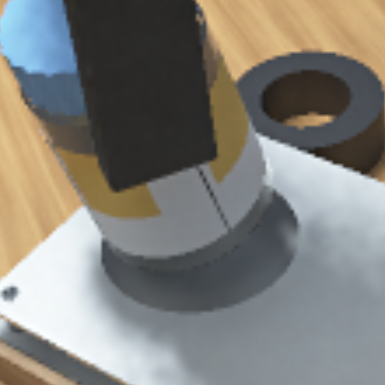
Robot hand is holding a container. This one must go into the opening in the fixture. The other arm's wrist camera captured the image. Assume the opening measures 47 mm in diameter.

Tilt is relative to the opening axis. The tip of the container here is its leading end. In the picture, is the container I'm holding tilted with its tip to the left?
No

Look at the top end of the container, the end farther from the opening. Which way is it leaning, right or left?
Left

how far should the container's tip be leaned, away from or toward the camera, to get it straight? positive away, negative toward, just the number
-4.8°

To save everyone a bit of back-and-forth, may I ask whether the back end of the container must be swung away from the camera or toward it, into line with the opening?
Away

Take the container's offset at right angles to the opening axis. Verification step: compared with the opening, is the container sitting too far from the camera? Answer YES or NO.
YES
